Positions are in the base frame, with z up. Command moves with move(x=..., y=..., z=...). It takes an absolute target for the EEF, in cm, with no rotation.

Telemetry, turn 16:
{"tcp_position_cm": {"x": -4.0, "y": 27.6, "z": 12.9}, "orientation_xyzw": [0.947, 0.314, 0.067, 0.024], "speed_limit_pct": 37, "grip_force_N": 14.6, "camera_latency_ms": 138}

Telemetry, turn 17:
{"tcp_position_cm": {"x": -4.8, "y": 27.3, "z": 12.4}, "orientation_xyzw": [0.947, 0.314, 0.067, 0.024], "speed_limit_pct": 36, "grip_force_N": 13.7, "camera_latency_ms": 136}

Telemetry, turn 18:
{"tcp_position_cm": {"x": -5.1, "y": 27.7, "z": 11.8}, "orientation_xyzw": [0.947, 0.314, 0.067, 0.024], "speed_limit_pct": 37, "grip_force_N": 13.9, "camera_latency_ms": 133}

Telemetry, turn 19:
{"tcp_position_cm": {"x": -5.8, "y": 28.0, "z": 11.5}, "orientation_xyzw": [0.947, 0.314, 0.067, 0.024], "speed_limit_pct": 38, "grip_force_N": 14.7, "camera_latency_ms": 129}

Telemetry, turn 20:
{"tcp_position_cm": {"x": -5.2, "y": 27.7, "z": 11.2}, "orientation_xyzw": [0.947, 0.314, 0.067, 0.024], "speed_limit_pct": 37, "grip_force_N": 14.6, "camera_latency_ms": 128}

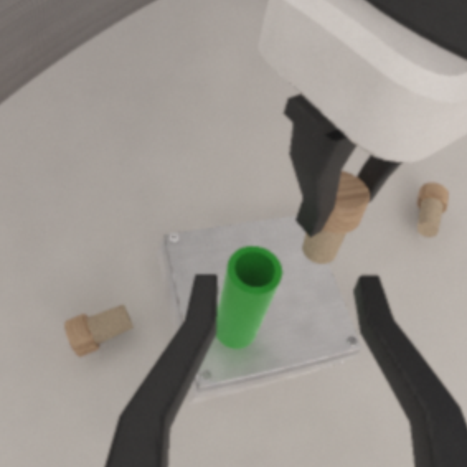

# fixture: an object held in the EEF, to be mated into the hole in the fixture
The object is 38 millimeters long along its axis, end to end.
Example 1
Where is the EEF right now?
{"x": -5.2, "y": 27.7, "z": 11.2}

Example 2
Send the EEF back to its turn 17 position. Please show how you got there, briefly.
Now at {"x": -5.2, "y": 27.7, "z": 11.2}
Move by {"x": 0.4, "y": -0.4, "z": 1.2}
x: -5.2 + 0.4 = -4.8
y: 27.7 - 0.4 = 27.3
z: 11.2 + 1.2 = 12.4
=> move(x=-4.8, y=27.3, z=12.4)
